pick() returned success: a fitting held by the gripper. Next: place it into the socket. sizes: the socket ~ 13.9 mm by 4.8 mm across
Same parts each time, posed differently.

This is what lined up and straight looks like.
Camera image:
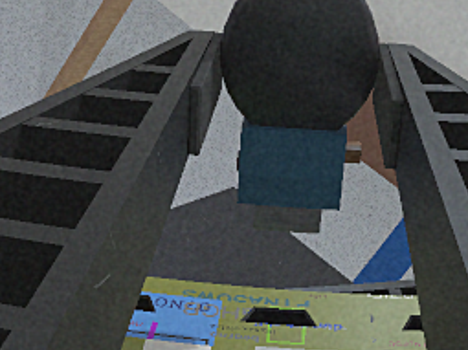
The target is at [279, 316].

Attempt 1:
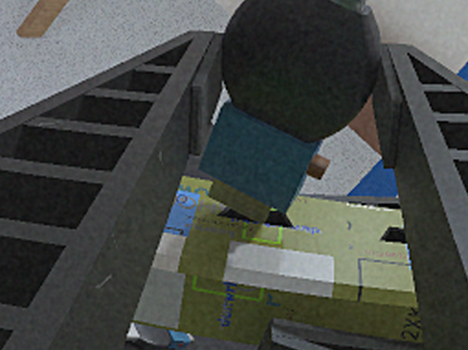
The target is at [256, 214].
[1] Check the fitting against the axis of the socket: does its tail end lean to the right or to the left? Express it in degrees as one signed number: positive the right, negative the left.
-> 10.5
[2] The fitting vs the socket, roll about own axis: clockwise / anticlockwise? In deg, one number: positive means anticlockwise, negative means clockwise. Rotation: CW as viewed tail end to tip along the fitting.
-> -15.4
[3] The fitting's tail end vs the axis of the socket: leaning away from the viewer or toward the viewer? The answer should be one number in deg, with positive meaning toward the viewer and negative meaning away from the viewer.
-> 6.4
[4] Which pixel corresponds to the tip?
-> [238, 206]
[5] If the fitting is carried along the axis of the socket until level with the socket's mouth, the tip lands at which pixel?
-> [237, 212]

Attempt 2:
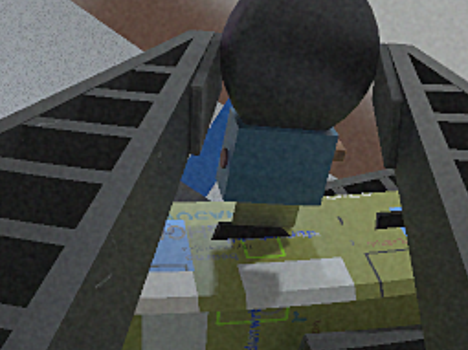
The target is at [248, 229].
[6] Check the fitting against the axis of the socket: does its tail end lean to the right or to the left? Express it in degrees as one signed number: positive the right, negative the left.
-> 6.8
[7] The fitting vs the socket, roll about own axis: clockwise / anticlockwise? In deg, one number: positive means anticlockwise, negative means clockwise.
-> 0.3
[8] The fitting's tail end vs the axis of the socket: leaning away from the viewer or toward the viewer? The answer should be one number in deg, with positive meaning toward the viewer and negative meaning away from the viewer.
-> -3.1
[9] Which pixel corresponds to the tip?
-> [260, 221]
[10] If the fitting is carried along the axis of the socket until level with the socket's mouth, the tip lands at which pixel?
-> [260, 224]

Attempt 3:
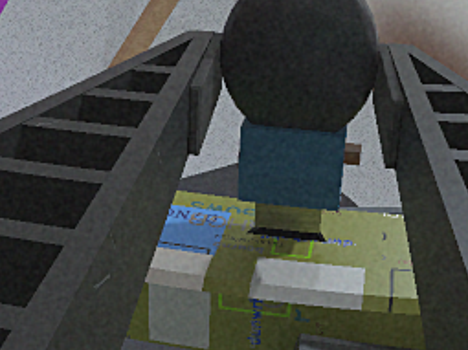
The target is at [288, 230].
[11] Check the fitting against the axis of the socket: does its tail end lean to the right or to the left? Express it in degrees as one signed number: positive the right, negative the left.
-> -0.1
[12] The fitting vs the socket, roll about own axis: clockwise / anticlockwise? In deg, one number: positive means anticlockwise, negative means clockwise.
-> 0.0
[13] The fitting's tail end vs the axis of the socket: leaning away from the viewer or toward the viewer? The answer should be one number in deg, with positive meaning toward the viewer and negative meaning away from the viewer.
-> -0.2
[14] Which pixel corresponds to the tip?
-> [288, 225]
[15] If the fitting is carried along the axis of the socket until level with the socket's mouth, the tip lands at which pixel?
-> [287, 231]

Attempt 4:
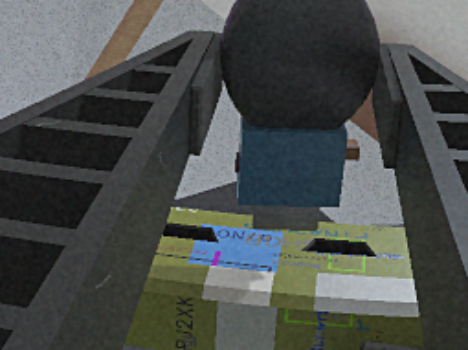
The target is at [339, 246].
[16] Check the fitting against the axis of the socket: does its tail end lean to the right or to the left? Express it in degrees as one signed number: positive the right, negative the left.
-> 0.9
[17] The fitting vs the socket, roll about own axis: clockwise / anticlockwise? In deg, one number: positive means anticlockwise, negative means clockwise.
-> 9.5
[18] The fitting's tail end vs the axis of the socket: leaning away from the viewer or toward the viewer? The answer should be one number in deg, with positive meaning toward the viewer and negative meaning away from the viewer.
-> 1.0
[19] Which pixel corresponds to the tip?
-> [284, 225]
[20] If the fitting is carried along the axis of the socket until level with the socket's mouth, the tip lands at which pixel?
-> [280, 264]

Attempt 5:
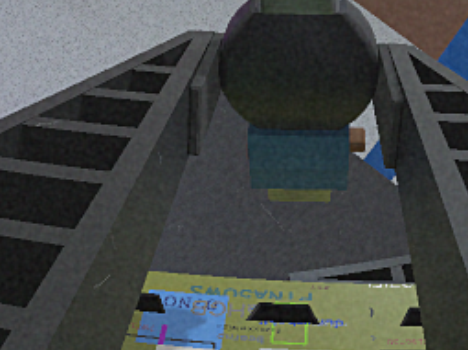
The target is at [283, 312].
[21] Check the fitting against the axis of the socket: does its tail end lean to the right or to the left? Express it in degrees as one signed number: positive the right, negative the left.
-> -2.1
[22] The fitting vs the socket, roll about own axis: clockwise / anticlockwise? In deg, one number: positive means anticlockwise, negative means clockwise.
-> 0.0
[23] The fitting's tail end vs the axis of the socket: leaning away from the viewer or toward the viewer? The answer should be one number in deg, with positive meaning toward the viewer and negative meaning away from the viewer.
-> 13.0
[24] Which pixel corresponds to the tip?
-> [299, 194]
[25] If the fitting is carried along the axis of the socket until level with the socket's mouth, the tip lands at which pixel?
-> [295, 281]

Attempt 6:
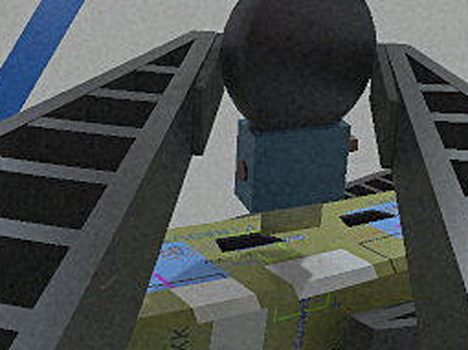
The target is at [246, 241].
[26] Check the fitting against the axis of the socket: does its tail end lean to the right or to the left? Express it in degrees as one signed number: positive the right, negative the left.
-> -3.2
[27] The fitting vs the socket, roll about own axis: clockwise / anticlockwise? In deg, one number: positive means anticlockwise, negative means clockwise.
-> -14.5
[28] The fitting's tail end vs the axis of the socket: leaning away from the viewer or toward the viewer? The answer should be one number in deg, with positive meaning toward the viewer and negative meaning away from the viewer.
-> 7.2
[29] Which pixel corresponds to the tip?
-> [286, 227]
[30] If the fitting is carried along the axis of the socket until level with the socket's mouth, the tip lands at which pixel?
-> [284, 246]

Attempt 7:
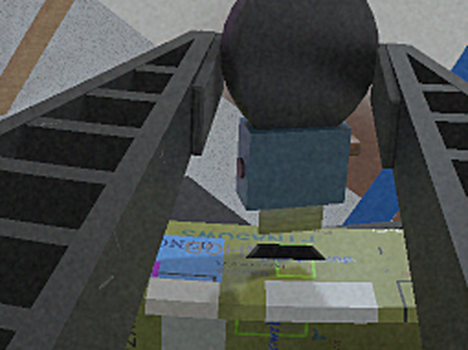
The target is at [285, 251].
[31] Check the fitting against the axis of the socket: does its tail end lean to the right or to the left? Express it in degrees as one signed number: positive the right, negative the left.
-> 0.0
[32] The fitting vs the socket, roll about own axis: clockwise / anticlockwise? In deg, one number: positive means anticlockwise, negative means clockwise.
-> 14.2
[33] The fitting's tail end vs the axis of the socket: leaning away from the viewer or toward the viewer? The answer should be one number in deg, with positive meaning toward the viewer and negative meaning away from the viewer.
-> -0.4
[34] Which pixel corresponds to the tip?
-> [287, 227]
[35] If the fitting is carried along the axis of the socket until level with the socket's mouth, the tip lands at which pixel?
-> [285, 252]
